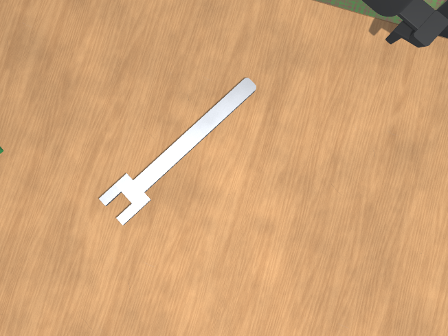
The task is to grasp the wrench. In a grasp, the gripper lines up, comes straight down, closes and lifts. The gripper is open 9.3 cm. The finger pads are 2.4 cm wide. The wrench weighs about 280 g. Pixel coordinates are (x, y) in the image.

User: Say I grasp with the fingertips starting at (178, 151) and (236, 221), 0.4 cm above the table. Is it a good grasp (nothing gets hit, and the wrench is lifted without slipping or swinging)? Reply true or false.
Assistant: false
